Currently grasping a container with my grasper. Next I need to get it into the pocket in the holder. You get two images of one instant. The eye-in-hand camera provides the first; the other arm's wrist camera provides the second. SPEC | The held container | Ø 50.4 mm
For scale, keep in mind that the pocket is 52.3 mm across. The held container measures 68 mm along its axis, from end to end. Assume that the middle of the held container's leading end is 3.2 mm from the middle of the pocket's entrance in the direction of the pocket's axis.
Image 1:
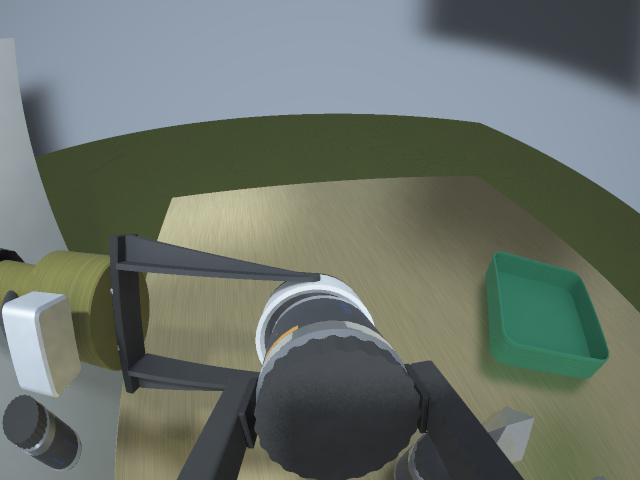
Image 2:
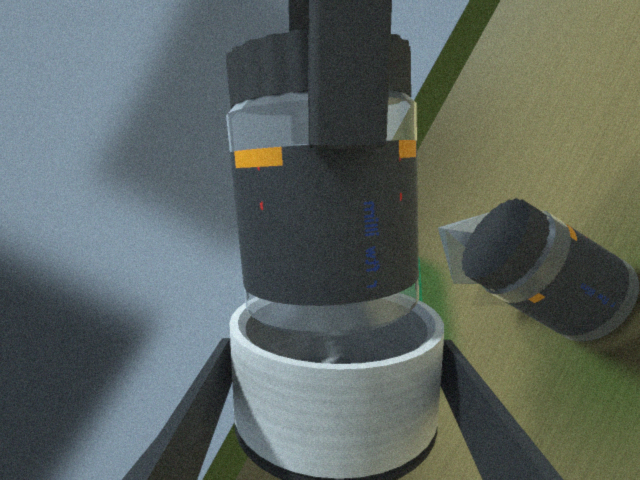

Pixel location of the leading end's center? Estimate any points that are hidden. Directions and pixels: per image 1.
(322, 344)

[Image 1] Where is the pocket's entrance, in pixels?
(316, 343)

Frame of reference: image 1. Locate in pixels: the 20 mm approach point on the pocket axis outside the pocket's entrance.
(318, 361)

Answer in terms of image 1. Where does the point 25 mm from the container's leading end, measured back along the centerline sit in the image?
(326, 365)

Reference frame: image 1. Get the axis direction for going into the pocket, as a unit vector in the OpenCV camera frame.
[-0.06, -0.07, 1.00]

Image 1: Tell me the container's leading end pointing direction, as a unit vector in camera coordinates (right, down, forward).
[-0.06, -0.01, 1.00]

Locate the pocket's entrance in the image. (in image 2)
(335, 315)

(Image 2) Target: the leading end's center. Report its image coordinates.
(332, 301)

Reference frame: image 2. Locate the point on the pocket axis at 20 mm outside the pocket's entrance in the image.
(336, 249)

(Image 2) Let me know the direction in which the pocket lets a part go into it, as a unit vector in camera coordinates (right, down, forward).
[0.00, 0.98, 0.20]

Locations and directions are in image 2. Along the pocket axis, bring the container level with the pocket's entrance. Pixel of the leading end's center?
(331, 312)

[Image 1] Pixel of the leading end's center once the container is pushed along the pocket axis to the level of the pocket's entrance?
(321, 341)

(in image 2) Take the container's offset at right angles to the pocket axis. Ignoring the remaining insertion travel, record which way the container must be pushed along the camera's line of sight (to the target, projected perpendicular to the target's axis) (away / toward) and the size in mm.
Toward, 3 mm

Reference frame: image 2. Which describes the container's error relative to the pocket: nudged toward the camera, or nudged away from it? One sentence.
It's nudged away from the camera.

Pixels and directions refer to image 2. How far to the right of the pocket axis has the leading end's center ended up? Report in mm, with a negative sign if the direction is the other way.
-1

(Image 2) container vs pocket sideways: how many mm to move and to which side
1 mm, right

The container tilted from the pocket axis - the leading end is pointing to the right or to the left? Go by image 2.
right

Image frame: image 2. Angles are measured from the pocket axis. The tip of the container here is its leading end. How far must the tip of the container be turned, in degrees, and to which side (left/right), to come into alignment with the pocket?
4 degrees, left

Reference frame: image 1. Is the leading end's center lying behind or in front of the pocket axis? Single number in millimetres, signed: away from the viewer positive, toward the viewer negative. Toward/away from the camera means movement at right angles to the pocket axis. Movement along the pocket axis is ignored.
-1

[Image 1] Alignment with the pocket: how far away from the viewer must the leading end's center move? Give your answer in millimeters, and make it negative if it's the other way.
+1

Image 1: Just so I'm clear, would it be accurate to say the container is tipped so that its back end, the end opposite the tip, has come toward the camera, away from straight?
Yes
